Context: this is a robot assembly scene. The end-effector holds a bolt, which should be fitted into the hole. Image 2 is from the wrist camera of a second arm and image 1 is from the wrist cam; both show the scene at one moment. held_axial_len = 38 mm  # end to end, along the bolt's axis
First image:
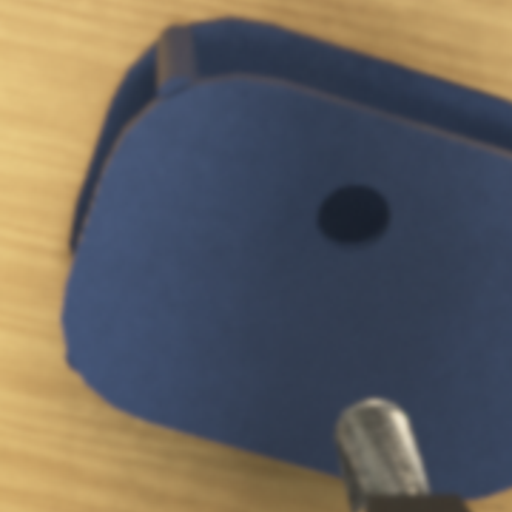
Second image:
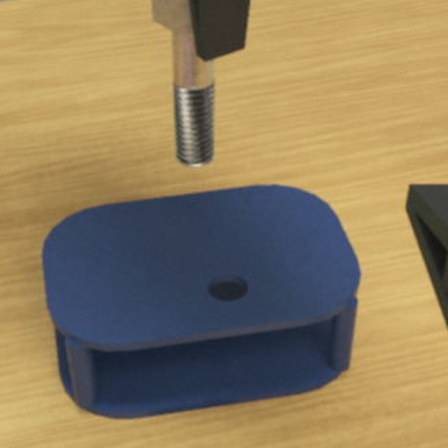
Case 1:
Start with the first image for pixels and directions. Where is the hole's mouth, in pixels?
(353, 218)
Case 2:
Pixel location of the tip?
(371, 430)
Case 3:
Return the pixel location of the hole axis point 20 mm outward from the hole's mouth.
(375, 299)
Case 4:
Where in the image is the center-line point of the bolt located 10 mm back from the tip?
(384, 482)
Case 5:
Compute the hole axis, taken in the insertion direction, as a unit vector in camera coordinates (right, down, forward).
[0.06, -0.53, 0.85]
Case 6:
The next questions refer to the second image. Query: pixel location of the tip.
(194, 156)
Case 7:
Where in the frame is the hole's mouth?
(227, 287)
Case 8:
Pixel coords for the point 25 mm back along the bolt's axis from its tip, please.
(193, 41)
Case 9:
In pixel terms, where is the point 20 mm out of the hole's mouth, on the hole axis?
(227, 210)
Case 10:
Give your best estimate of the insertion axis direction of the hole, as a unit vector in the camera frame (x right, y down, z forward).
[0.04, 0.72, 0.70]
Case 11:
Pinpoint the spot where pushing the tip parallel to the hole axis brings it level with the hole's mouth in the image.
(197, 253)
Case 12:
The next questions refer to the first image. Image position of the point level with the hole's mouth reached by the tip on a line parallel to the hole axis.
(345, 316)
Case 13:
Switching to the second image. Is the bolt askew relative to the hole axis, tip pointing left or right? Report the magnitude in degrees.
Left, 1°
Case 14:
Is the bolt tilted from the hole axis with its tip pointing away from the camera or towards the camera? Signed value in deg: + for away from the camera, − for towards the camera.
1
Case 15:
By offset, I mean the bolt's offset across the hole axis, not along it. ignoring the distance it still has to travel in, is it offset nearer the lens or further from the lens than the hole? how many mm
further from the lens, 11 mm
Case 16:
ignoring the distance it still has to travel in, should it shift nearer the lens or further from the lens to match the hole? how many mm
nearer the lens, 11 mm
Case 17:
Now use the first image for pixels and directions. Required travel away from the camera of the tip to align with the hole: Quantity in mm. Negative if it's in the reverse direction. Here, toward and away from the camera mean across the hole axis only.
-12
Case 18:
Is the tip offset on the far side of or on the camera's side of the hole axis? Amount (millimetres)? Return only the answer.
Far side, 12 mm
